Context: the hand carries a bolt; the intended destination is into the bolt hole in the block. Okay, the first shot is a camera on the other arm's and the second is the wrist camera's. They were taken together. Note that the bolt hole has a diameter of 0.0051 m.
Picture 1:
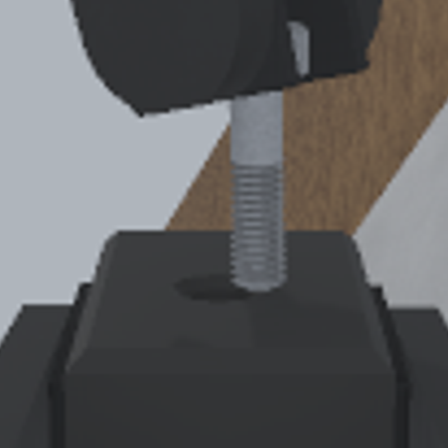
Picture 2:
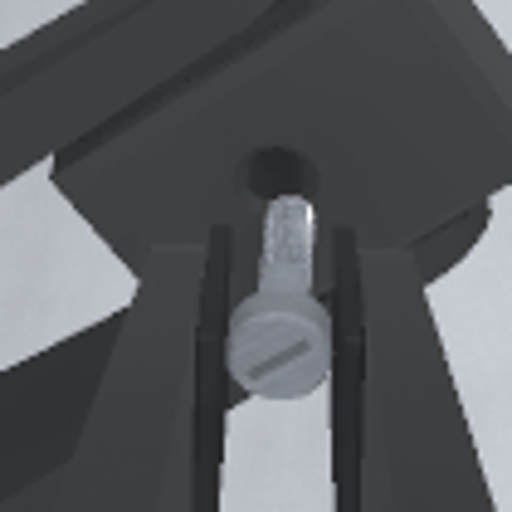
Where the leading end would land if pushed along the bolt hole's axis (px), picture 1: x=259, y=290
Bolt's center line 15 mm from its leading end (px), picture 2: x=281, y=326
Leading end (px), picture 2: x=290, y=215
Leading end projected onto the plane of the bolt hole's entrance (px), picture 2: x=290, y=211

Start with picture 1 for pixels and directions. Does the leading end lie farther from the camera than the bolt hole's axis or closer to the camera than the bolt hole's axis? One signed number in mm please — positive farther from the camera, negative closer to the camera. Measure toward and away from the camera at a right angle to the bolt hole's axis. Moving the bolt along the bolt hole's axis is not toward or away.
-0.6

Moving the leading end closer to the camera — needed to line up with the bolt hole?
No
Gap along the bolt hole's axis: 0.6 mm
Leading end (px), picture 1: x=259, y=282
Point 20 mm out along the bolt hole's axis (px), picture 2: x=271, y=330
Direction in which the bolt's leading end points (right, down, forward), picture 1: [0.01, 0.98, 0.21]
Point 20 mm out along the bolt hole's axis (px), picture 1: x=219, y=20
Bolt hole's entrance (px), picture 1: x=218, y=287
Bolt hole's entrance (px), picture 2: x=275, y=181
